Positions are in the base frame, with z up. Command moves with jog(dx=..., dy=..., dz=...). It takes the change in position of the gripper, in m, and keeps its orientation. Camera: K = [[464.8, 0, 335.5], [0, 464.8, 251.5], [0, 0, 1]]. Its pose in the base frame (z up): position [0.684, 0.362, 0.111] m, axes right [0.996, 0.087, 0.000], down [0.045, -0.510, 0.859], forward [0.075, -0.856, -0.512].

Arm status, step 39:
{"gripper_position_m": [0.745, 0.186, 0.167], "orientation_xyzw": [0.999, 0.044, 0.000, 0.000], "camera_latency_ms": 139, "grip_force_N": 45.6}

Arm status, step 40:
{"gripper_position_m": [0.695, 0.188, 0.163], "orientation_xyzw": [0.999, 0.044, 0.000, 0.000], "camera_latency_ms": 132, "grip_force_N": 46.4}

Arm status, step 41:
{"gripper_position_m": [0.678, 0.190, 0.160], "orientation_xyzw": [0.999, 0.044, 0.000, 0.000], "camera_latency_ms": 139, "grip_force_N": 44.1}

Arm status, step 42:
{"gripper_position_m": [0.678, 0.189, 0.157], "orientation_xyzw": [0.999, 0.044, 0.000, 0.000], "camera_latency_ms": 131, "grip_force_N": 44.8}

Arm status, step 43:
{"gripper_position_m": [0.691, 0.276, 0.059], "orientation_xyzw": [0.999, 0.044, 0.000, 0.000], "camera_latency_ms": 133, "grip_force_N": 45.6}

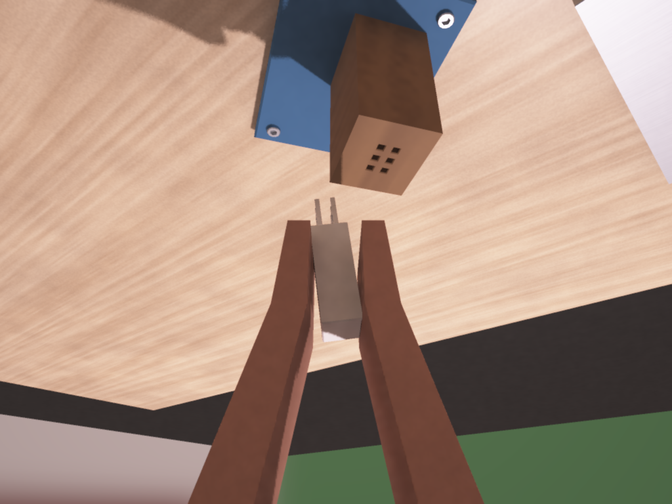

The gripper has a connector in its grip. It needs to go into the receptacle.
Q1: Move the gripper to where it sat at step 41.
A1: jog(dx=-0.013, dy=-0.086, dz=0.101)
